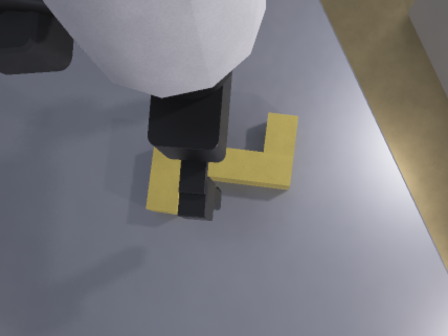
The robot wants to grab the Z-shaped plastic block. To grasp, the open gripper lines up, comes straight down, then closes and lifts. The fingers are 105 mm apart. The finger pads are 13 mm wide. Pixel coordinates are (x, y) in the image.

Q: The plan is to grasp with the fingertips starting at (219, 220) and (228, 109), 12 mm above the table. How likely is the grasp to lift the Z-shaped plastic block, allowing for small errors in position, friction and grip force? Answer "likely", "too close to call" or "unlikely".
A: likely
